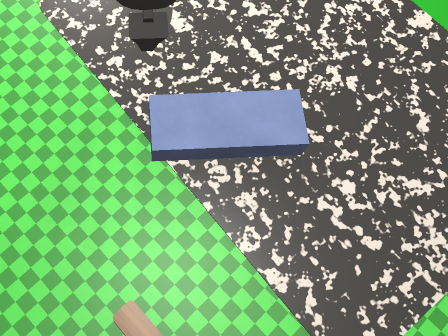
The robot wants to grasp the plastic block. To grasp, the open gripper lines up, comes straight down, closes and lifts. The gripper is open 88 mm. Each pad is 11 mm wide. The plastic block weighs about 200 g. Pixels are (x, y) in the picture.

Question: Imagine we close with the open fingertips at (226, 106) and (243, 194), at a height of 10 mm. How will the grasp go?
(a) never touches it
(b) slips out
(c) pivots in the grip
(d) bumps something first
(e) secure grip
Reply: d
